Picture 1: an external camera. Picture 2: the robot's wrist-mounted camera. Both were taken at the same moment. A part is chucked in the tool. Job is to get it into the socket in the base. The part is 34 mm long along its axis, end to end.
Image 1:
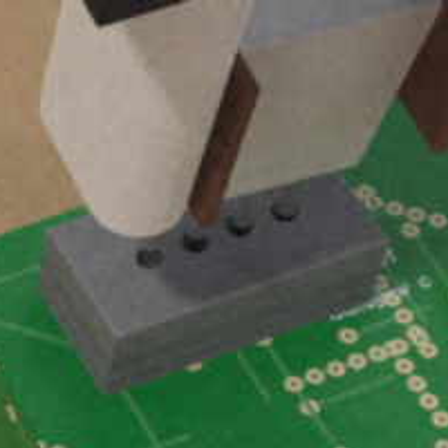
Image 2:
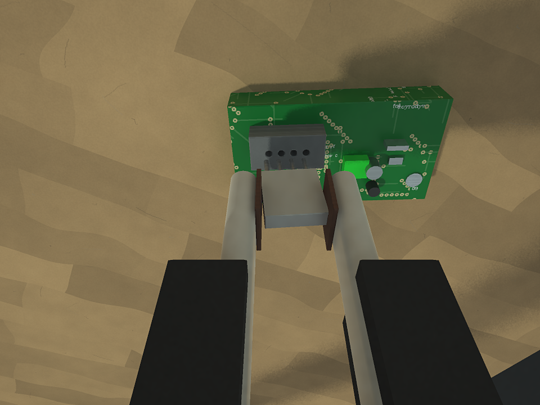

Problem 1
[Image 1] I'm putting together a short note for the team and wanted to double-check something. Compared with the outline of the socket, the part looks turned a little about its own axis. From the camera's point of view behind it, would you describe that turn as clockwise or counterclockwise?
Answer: Clockwise
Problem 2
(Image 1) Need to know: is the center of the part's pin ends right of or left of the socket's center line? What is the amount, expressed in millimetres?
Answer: 0.0 mm
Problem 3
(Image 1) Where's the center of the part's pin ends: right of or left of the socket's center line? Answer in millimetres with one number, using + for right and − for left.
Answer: 0.0
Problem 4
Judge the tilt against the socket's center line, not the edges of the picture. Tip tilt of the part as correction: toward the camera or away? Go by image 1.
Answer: As correction, the tip should be tilted 2° toward the camera.
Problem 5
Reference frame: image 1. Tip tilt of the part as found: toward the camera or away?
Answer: As found, the tip is tilted 2° away from the camera.
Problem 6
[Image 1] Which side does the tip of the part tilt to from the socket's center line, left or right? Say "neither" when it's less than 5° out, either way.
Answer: Left
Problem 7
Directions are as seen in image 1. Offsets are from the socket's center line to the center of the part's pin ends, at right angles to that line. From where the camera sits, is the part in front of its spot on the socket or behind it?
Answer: in front
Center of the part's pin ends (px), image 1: (218, 225)
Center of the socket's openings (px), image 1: (217, 232)
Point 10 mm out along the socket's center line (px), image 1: (233, 168)
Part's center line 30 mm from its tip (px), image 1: (310, 31)
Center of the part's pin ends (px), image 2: (284, 160)
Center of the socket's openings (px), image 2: (287, 153)
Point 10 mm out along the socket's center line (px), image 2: (288, 166)
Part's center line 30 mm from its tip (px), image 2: (295, 212)
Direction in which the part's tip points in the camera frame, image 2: [-0.08, -0.68, 0.73]
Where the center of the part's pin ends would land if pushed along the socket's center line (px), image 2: (284, 156)
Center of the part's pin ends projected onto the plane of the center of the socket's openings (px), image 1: (213, 245)
